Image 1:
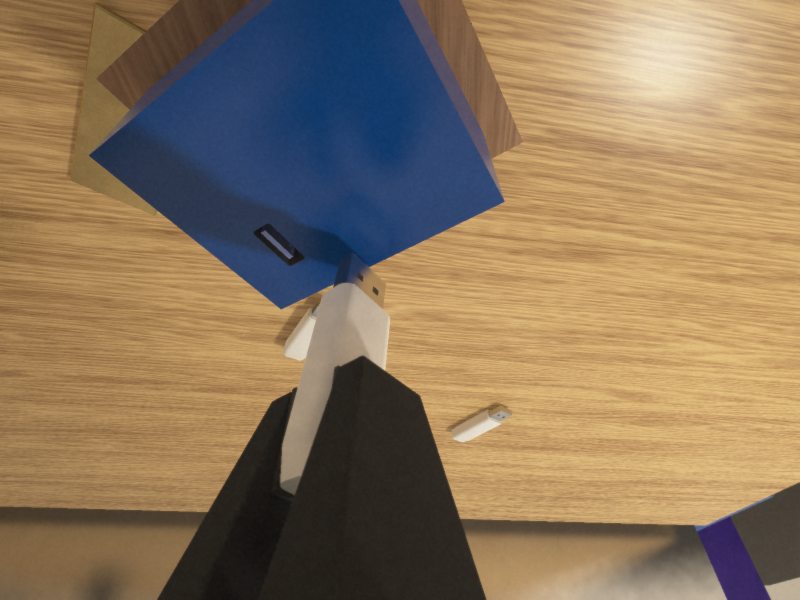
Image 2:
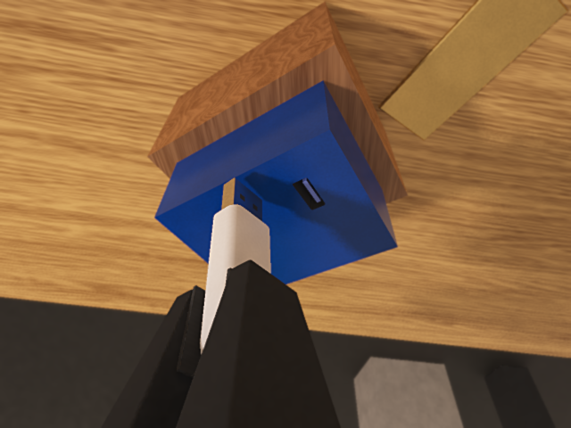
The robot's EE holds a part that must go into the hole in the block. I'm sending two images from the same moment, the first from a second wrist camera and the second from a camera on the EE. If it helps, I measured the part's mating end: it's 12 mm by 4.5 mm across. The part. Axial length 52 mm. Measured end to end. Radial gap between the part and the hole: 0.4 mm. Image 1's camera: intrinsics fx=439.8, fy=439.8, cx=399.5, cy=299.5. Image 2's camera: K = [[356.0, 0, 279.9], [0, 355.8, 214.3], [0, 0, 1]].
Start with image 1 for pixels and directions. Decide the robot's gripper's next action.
Swing the part's rear end 5.1° to the right and 2.4° further from the camera, pivoting on its tip. Roll it 7.0° clockwise, as seen from its rear end. Shift the part 20.2 mm to the left. Then guide it straight in.
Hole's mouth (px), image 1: [279, 245]
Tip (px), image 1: [363, 272]
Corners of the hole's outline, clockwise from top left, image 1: [251, 232], [268, 222], [305, 258], [289, 266]
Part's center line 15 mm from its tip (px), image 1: [355, 317]
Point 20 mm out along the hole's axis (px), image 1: [263, 308]
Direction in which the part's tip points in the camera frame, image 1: [0.06, -0.69, 0.72]
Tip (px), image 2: [243, 192]
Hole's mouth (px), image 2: [309, 194]
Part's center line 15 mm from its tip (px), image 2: [242, 231]
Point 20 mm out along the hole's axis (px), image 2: [311, 242]
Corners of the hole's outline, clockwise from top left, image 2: [291, 183], [306, 177], [326, 204], [311, 210]
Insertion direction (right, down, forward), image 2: [0.03, -0.69, 0.72]
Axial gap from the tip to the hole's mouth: 4.9 mm
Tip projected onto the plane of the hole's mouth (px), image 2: [245, 182]
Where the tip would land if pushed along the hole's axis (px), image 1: [364, 258]
